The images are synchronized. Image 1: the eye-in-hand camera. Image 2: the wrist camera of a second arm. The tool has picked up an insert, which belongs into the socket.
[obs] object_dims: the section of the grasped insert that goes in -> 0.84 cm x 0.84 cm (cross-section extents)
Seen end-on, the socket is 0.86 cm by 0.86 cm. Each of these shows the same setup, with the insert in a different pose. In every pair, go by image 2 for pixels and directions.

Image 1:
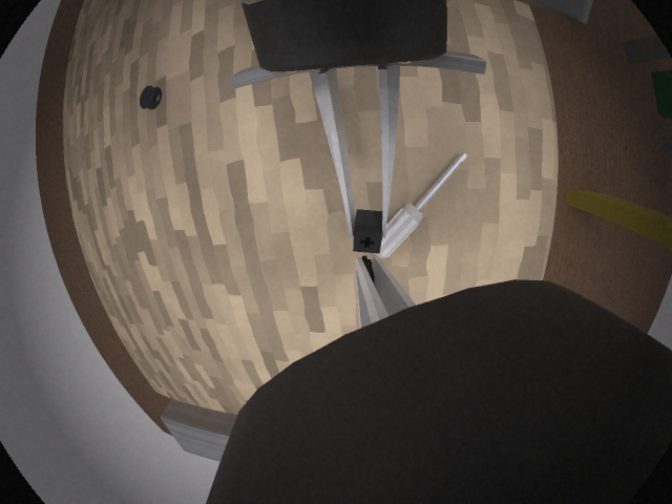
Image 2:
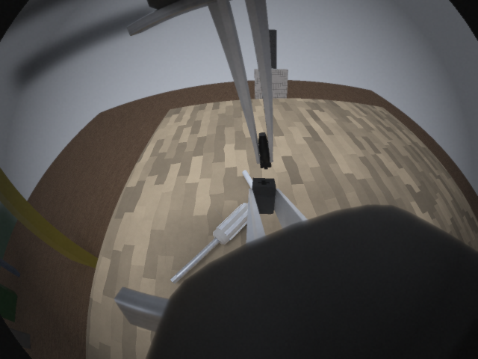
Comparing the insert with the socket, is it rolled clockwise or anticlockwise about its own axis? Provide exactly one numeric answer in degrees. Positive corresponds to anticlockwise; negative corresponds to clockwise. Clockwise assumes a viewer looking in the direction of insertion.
-1

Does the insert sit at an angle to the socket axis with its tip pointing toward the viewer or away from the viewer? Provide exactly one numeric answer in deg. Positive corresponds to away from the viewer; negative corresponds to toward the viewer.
8

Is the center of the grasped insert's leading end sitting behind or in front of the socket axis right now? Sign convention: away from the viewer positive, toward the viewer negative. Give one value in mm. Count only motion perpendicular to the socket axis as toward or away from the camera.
4.9

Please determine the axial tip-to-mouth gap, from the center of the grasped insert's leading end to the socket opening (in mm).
10.5 mm

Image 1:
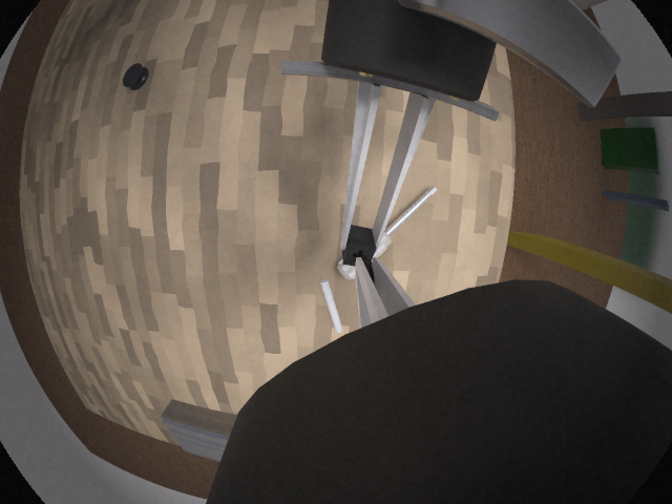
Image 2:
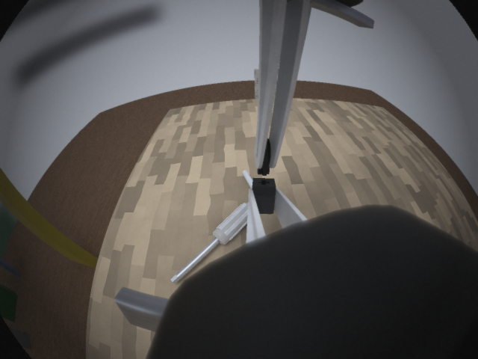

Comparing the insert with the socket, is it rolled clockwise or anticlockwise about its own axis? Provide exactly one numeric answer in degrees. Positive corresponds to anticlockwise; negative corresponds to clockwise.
13

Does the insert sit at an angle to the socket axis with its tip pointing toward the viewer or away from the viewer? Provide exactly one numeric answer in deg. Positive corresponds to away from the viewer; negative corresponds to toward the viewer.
0

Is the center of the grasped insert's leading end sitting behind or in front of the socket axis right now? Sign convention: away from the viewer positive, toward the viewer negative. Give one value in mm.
-3.6

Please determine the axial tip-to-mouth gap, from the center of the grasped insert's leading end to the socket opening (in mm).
7.9 mm

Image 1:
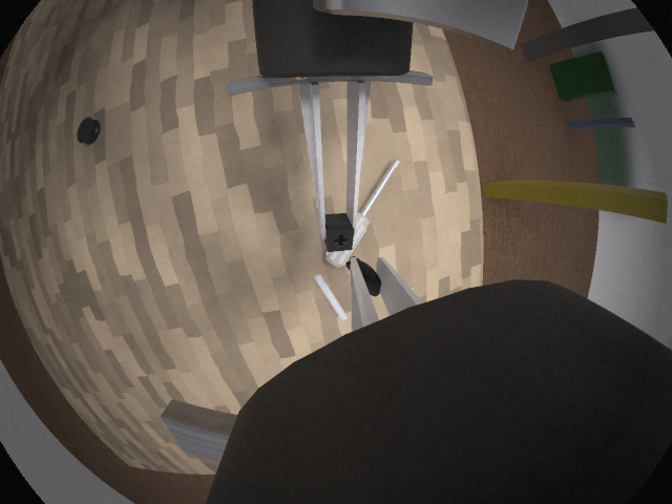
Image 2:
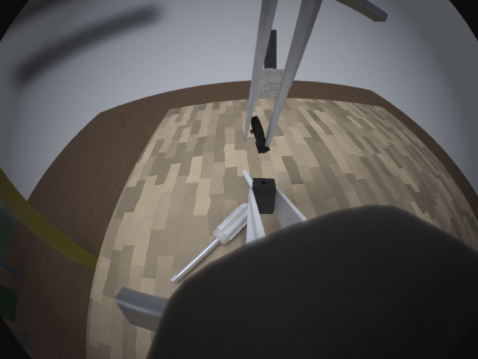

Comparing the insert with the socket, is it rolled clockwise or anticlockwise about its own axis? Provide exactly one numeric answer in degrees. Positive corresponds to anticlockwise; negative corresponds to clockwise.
3

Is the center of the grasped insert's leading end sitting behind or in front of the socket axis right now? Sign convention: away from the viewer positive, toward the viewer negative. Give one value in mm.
-1.7

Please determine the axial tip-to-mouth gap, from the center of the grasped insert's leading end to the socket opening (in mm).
23.6 mm
